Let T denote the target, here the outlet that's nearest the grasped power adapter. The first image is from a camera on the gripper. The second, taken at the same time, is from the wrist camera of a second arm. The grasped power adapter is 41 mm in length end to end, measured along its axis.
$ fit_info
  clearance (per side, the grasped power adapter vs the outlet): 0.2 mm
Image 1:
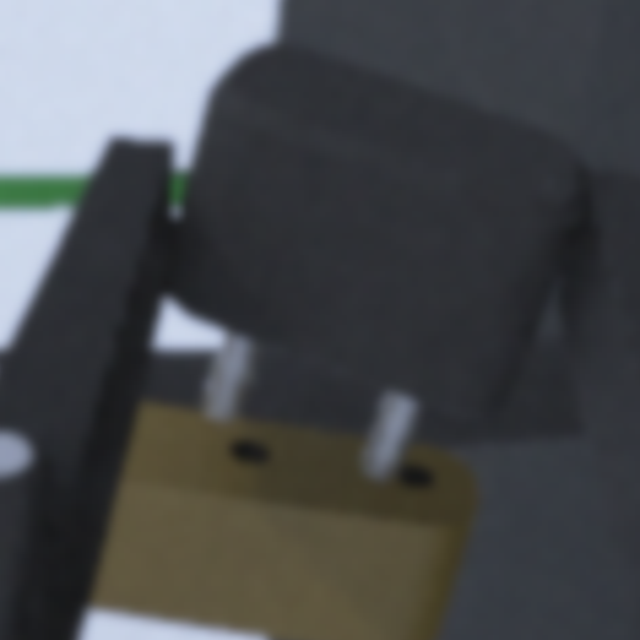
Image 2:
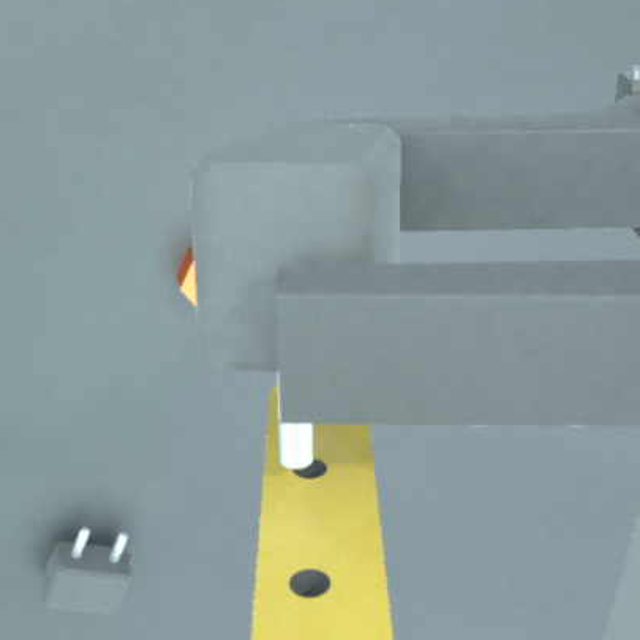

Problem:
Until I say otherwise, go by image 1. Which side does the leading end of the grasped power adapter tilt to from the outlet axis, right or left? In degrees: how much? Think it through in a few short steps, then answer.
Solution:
Leading end at x=299, y=441
30 mm back along its center line: x=376, y=215
If it were straight, that would be at x=344, y=208
The difference has a component of 32.7 px right
At about 9.73 px/mm, that's 32.7 / 9.73 = 3.4 mm
Its tail end leans asin(3.4 / 30) = 7° that way, so its leading end points left
=> left, 7°

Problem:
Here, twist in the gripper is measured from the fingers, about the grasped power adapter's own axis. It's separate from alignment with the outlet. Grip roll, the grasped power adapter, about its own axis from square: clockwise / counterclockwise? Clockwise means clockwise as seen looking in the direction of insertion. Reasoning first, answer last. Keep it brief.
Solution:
Across its leading end, its midline runs from x=203, y=406 to x=395, y=476
Square in the fingers, that would run from x=199, y=416 to x=397, y=465
So it's rolled about 11° clockwise
=> clockwise

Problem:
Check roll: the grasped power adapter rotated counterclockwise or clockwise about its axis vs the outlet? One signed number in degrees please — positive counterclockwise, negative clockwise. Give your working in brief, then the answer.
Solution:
Across its leading end, its midline runs from x=203, y=406 to x=395, y=476
Matched to the outlet, that would run from x=199, y=416 to x=397, y=465
So it's rolled about 11° clockwise
=> -11
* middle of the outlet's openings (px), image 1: x=332, y=464
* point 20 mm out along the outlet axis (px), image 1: x=364, y=317
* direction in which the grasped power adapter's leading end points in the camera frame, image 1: [-0.24, 0.89, 0.38]
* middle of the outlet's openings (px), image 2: x=309, y=430
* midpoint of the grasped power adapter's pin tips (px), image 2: x=310, y=431
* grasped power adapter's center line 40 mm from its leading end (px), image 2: x=305, y=150
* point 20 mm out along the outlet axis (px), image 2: x=307, y=307
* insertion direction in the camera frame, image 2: [0.02, 0.93, 0.38]
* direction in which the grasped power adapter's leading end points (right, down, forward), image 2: [0.02, 0.96, 0.27]
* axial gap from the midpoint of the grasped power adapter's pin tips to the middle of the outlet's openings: 2.6 mm
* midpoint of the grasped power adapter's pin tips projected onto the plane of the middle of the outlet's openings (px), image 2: x=310, y=447
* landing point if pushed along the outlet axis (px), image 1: x=295, y=459

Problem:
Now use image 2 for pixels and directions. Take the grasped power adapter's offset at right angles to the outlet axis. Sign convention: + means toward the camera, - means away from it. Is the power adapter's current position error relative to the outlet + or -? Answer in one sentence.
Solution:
The error is +.

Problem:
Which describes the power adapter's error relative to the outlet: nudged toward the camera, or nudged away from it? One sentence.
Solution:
It's nudged toward the camera.

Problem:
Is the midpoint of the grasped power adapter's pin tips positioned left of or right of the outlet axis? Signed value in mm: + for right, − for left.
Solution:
0.1
